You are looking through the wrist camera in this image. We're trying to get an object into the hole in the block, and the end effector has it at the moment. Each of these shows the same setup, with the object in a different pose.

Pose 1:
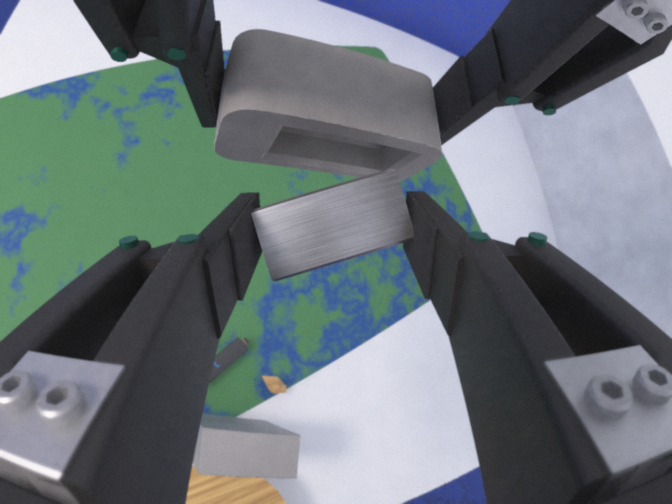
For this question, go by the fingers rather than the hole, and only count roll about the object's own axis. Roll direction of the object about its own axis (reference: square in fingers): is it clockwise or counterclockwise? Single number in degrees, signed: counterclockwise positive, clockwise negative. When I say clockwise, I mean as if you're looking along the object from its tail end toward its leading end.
-2.1
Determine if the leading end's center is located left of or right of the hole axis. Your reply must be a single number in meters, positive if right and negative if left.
-0.006
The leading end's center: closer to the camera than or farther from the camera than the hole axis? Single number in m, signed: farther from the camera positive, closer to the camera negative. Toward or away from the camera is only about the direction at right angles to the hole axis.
-0.002
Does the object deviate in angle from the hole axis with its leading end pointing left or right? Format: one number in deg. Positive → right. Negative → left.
-15.9
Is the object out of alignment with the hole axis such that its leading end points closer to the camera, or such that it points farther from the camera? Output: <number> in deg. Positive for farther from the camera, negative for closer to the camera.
-14.7

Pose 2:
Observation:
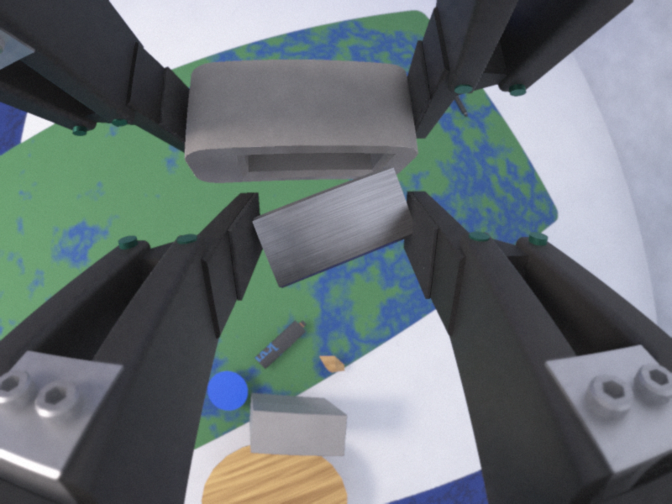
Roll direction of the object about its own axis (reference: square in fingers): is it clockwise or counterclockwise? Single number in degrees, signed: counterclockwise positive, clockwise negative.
-6.9
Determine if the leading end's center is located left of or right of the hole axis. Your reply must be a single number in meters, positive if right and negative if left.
0.002
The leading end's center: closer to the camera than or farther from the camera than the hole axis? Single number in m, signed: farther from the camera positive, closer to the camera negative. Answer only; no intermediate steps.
-0.005
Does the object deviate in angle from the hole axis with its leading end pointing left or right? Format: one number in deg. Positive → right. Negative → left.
-17.9
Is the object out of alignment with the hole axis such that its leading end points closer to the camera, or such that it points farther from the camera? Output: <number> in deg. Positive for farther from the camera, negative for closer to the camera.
-12.5

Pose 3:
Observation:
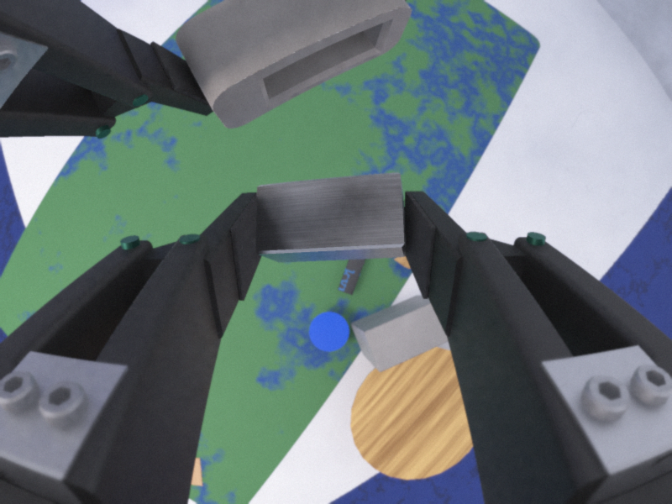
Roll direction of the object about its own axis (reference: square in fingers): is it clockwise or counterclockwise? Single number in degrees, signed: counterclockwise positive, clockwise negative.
12.8
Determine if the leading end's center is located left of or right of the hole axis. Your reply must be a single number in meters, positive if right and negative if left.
-0.021
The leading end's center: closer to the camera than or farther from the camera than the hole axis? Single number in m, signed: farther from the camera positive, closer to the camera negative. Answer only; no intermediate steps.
-0.003
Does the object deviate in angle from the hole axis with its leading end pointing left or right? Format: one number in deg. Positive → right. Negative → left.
26.6
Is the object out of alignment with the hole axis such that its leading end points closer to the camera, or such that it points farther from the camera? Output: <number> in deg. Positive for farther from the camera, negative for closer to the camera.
19.3
